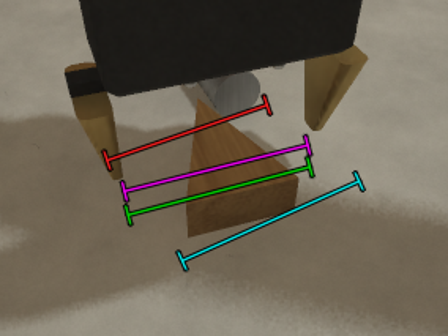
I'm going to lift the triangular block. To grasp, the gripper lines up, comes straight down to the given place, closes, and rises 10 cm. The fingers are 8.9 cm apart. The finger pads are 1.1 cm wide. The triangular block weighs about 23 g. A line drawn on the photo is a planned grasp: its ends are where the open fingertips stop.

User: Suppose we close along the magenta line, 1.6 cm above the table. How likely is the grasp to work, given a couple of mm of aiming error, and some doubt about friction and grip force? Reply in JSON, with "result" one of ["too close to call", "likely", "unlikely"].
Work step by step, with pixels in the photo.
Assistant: Open fingertips: [124, 191] and [307, 145]
Way in: clear.
The fingers overlap it by 0.5 cm from their tips.
Width at the pads: 3.7 cm
Once gripped, the pads press on it about 20° from head-on.
Weight: about 23 g
Center of mass: [226, 172], 0.1 cm horizontally from the middle of where it's gripped
The pads can hold that.
Answer: {"result": "likely"}
